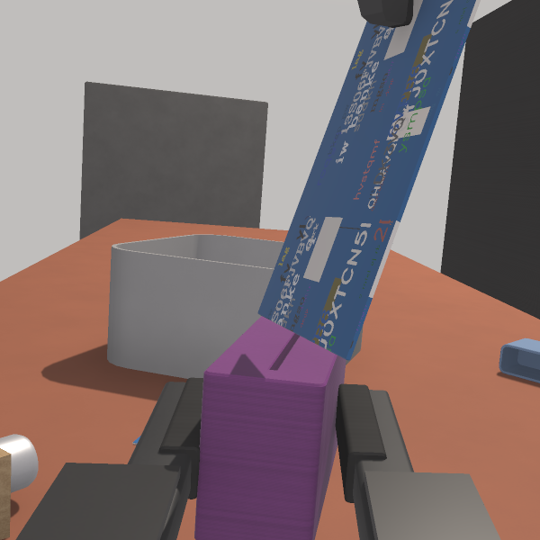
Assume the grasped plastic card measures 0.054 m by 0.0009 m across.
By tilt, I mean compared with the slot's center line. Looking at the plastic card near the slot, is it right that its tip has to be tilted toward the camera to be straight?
No

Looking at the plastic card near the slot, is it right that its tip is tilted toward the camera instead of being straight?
Yes

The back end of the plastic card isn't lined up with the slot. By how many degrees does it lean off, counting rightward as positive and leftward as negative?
+16°

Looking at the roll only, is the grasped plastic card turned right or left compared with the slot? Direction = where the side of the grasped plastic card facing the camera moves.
Right

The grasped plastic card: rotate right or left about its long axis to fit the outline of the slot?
Left

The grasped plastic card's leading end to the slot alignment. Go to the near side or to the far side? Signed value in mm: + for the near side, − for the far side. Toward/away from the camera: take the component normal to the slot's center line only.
-35.2

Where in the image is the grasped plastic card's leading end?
(295, 333)

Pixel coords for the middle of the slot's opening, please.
(292, 340)

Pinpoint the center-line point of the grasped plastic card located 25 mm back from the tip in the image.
(335, 227)

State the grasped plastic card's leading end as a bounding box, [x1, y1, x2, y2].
[258, 314, 346, 359]

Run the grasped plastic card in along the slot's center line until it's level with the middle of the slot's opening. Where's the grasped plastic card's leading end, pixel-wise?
(292, 381)
